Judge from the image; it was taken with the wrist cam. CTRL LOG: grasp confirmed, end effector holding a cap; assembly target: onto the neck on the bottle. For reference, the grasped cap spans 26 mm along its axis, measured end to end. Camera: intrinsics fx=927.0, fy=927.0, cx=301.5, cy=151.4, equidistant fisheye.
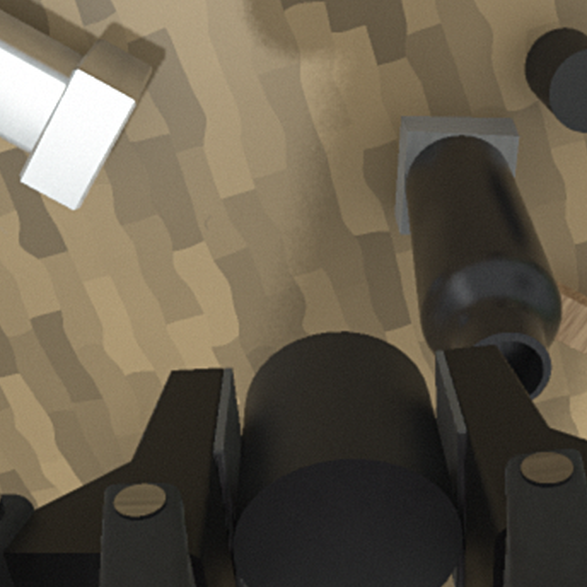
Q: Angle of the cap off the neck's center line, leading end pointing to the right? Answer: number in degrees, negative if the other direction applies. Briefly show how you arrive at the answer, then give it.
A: Leading end at (337, 411)
20 mm back along its center line: (345, 512)
If it were straight, that would be at (332, 519)
The difference has a component of 14.3 px to the right
At about 9.44 px/mm, that's 14.3 / 9.44 = 1.5 mm
Its back end leans asin(1.5 / 20) = 4° that way, so its leading end points to the left
=> -4
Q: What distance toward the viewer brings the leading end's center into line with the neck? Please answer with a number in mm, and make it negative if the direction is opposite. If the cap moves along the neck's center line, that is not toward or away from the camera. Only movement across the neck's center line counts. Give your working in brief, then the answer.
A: Leading end at (337, 411), neck at (505, 373)
Gap along the axis ≈ 50.5 mm
Pushed straight on, it lands at (345, 239)
Its miss has a component of 154.8 px toward the viewer
Scale that way ≈ 4.85 px/mm
Offset = 154.8 / 4.85 = 31.9 mm
=> -31.9
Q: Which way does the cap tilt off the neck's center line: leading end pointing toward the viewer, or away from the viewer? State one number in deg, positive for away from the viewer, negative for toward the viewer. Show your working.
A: If it were straight, the cap would be seen about 36° from end-on
It's seen about 33° from end-on
Its back end leans 36 - 33 = 3° toward the viewer, so its leading end points away from the viewer
=> 3
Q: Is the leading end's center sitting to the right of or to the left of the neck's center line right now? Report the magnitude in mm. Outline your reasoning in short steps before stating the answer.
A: Leading end at (337, 411), neck at (505, 373)
Gap along the axis ≈ 50.5 mm
Pushed straight on, it lands at (345, 239)
Its miss has a component of 142.6 px to the left
Scale that way ≈ 5.6 px/mm
Offset = 142.6 / 5.6 = 25.5 mm
=> 25.5 mm left
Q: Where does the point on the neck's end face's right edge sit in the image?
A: (552, 366)
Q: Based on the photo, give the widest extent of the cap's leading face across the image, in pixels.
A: 185
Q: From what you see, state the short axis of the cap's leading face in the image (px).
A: 153
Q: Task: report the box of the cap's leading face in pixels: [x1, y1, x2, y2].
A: [245, 330, 430, 484]
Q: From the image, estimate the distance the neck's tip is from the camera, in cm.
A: 17.5 cm
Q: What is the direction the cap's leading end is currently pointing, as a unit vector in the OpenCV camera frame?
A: [-0.01, -0.29, 0.96]
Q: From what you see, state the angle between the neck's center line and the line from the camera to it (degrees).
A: 34
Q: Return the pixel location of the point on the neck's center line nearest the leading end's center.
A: (549, 564)
